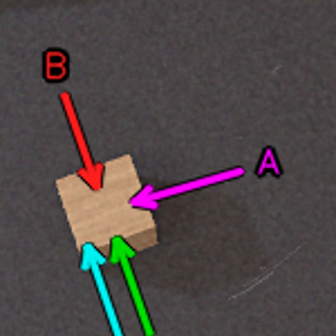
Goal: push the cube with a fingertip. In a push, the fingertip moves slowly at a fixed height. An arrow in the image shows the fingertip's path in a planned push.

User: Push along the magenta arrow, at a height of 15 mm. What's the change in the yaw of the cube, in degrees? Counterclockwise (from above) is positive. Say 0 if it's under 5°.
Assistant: 0
